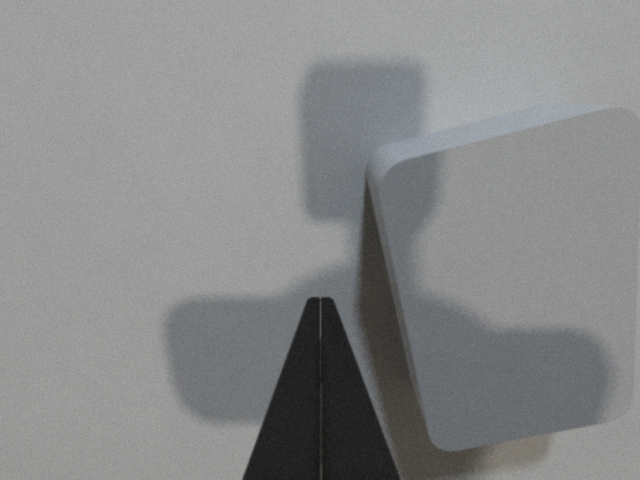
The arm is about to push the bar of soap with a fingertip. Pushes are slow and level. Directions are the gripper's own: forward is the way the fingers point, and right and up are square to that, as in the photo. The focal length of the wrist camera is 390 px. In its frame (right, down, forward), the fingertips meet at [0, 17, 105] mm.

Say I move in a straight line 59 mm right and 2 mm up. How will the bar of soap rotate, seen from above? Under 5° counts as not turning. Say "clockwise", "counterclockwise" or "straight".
counterclockwise

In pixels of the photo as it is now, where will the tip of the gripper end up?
[542, 298]

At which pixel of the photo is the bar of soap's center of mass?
[497, 285]

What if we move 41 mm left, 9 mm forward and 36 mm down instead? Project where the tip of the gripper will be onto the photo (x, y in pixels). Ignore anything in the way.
[195, 389]

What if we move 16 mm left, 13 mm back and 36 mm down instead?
[260, 446]
